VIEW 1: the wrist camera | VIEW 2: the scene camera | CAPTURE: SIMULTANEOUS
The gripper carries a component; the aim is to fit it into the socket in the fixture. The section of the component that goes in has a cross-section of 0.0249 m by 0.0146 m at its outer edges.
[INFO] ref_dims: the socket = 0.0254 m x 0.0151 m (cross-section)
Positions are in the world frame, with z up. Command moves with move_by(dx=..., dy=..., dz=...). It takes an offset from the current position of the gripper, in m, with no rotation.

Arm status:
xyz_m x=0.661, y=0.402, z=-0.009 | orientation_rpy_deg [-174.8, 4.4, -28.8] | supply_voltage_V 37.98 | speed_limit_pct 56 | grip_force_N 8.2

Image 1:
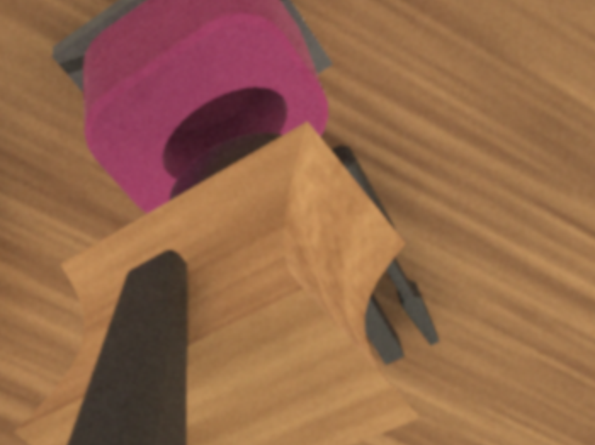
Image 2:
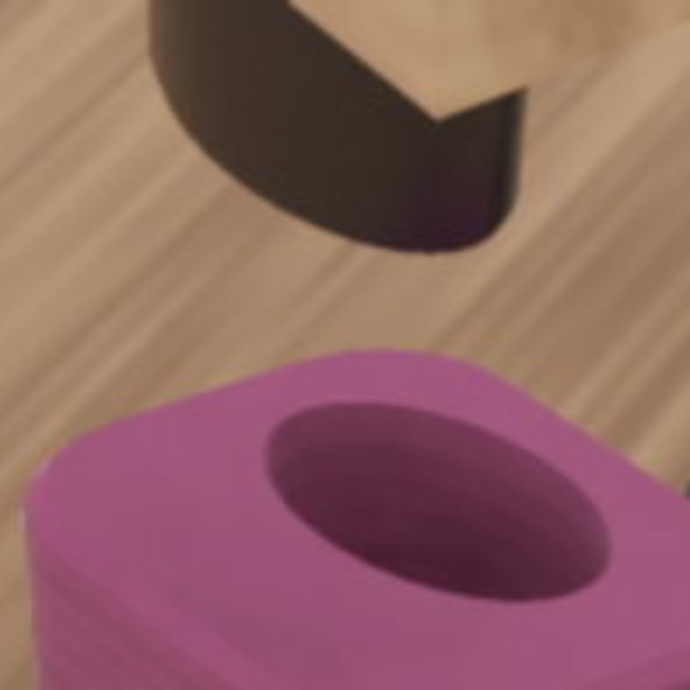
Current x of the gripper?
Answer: 0.661 m
